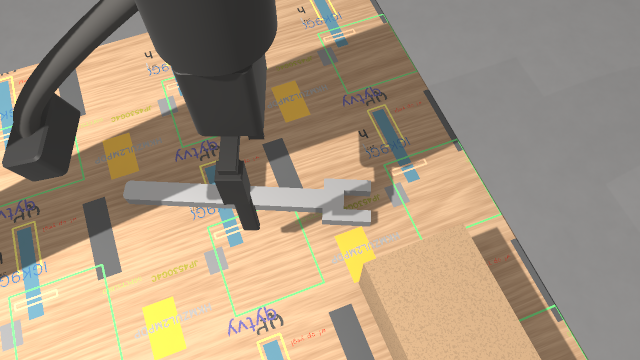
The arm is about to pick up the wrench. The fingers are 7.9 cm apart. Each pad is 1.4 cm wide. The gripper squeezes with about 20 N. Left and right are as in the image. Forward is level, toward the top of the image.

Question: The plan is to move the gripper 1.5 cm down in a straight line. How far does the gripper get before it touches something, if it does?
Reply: All the way
